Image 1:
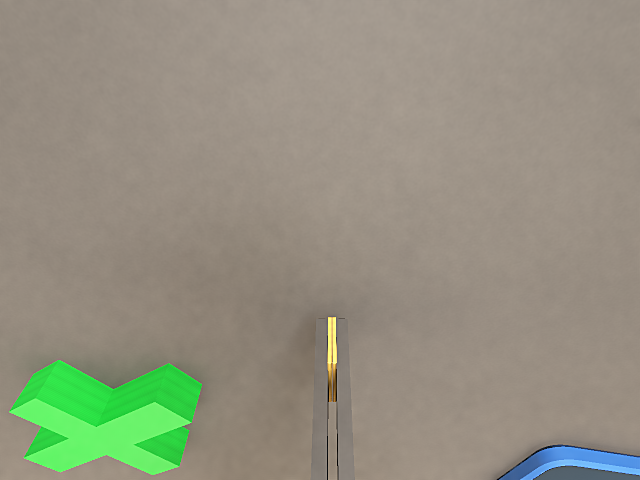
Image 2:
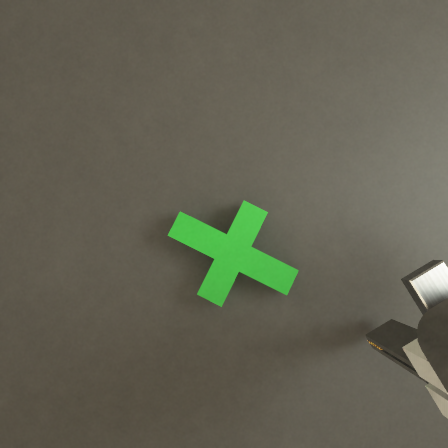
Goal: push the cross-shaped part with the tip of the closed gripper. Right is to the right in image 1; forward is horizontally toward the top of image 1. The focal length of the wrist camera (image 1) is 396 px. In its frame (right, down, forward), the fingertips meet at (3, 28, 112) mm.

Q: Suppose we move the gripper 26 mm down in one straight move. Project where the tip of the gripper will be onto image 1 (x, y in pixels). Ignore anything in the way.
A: (331, 274)

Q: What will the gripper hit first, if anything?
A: The table
